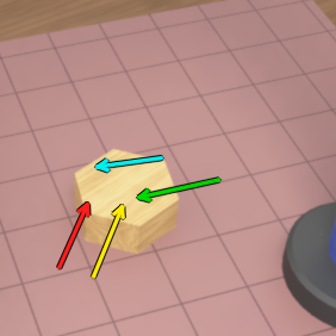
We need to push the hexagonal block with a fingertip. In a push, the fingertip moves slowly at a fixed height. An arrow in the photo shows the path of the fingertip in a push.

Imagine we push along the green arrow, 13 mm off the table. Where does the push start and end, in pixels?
From (218, 179) to (139, 197)

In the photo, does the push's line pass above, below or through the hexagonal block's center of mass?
Through it

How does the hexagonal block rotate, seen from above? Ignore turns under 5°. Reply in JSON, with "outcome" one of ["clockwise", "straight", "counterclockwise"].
{"outcome": "straight"}
